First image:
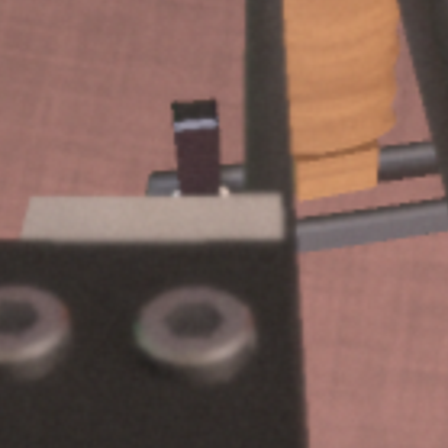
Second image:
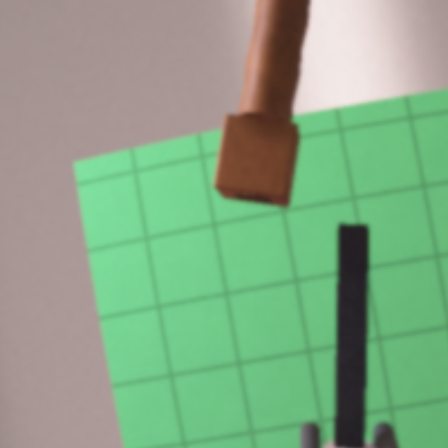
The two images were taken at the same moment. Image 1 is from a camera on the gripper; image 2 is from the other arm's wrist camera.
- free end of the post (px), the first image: x=195, y=111
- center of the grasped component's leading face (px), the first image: x=331, y=168
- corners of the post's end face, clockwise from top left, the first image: x=171, y=101, x=215, y=96, x=218, y=122, x=174, y=126
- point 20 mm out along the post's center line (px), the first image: x=190, y=36
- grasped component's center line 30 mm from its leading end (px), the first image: x=330, y=27
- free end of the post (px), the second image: x=353, y=224
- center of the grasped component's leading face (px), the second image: x=252, y=198
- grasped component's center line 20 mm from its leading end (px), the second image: x=277, y=47
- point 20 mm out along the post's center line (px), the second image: x=354, y=89
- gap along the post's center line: 2.2 mm
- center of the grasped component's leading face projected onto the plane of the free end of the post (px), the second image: x=252, y=215
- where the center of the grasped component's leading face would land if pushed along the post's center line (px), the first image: x=330, y=175
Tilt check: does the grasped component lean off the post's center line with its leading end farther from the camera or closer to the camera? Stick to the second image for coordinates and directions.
closer
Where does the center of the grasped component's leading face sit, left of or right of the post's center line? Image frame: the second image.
left
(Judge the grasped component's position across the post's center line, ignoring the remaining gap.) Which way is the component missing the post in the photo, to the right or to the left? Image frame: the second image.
It's missing it to the left.
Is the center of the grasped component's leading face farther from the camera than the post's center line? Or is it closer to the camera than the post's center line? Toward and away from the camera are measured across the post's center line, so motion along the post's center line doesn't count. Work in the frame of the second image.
closer
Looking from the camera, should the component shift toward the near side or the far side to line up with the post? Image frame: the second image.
Far side
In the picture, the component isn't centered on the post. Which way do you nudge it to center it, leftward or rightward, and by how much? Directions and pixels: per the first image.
Leftward, 19.1 mm
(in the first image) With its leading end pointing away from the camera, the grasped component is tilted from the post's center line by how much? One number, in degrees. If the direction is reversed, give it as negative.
-7
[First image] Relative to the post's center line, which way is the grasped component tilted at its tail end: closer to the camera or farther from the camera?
farther
